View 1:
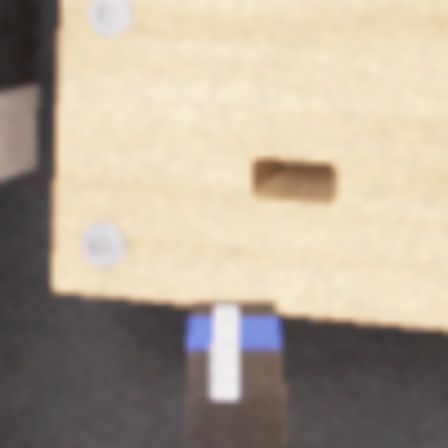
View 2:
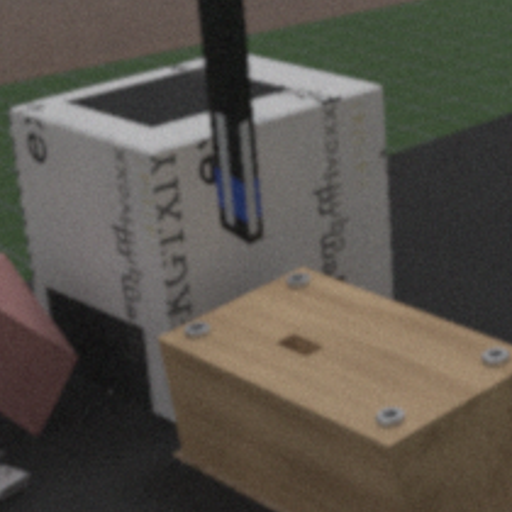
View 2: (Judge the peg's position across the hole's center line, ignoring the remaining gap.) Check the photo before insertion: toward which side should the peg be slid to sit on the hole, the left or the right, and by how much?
The right, 6.4 mm
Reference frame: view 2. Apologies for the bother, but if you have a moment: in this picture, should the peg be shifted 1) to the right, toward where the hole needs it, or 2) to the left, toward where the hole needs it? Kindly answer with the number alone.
1
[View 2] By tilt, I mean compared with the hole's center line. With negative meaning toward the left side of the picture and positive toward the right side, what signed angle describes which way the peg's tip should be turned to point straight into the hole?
+4°
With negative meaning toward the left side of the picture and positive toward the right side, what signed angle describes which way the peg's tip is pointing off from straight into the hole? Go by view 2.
-4°
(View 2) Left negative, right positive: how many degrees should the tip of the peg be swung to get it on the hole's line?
4°
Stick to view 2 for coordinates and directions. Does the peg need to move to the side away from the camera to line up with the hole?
Yes
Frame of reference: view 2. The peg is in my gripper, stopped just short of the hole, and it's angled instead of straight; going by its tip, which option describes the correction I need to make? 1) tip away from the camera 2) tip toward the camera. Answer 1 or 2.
2
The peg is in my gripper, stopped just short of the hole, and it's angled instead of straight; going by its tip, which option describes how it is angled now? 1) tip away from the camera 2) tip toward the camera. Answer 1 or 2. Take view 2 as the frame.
1
